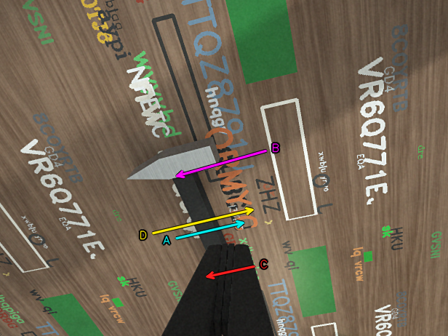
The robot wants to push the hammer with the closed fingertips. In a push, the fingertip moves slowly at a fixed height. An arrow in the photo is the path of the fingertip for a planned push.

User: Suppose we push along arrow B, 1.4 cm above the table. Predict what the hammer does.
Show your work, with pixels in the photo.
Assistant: The push goes from (265, 150) to (177, 175).
In the photo, it goes mostly left.
The center of mass is at (184, 170).
The push's line passes through the center of mass.
Pushing left, through the center of mass, slides it with almost no turn.
Answer: It slides along with almost no turn.
